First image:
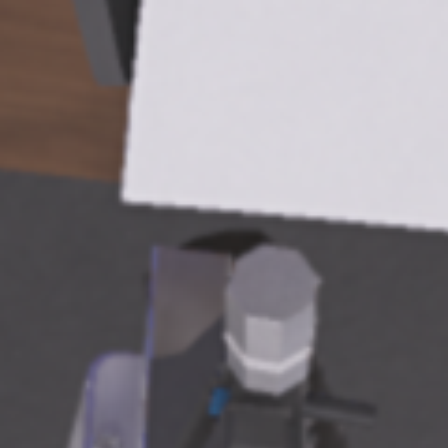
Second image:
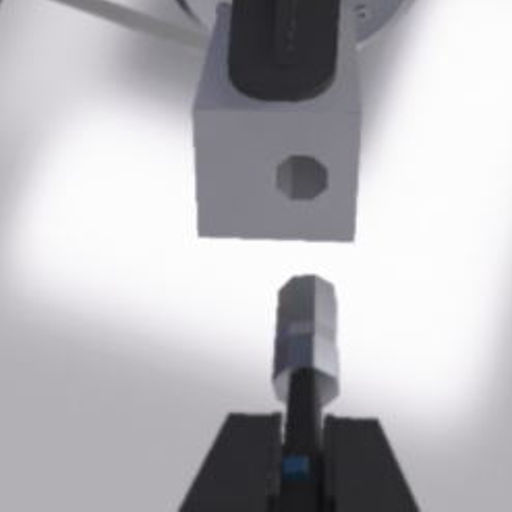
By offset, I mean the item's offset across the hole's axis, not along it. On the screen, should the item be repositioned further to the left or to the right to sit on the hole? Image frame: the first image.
It should be repositioned further to the left.
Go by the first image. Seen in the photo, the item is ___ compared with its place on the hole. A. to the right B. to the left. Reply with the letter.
A
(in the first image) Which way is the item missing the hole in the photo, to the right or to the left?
It's missing it to the right.
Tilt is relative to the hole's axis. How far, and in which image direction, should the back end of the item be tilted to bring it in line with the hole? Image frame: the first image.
6.6° to the left
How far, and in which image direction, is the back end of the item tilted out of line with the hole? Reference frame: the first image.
6.6° to the right
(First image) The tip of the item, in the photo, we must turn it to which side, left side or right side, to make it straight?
right
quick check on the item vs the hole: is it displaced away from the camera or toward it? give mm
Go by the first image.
toward the camera, 1.2 mm
